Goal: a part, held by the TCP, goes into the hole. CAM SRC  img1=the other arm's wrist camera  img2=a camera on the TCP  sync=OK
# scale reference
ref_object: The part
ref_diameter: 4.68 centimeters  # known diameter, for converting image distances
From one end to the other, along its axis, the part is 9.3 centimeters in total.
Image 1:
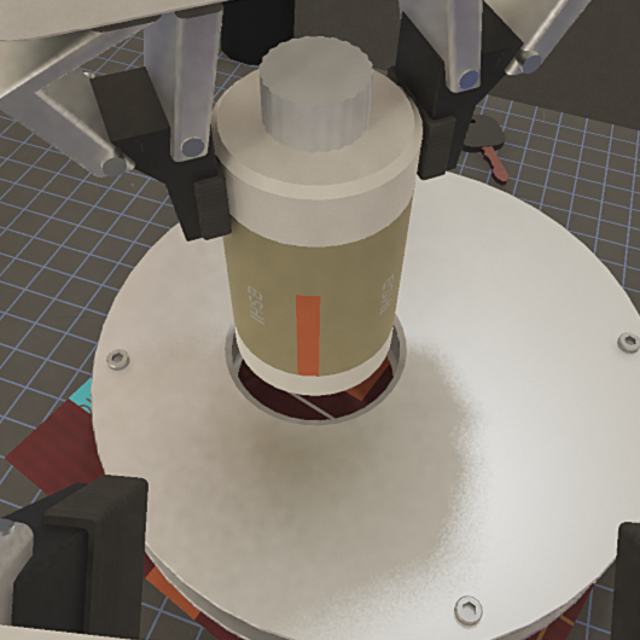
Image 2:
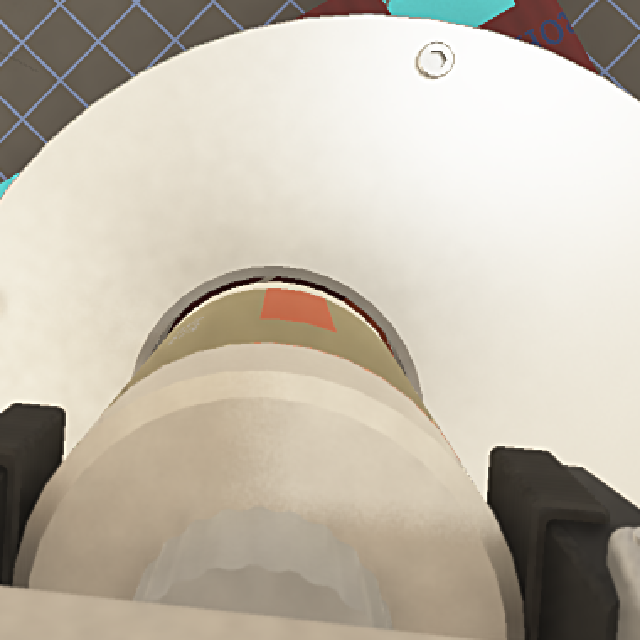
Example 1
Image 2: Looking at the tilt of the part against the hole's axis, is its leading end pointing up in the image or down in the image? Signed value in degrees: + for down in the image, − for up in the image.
0.0
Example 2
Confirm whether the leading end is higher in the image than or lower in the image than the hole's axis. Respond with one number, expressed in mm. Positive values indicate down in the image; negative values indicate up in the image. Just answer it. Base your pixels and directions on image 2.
-2.0
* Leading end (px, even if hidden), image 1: (313, 331)
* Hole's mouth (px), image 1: (315, 344)
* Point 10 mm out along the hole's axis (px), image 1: (315, 325)
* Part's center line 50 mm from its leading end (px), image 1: (314, 216)
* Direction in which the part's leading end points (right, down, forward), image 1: [0.00, 0.61, 0.80]
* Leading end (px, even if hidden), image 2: (274, 408)
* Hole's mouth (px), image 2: (273, 413)
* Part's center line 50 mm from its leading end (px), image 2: (267, 508)
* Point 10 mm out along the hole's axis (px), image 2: (272, 427)
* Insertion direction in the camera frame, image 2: [0.11, -0.01, 0.99]
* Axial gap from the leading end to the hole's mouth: 4.1 mm
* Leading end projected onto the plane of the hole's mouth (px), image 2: (274, 403)
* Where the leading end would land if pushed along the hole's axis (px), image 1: (313, 339)
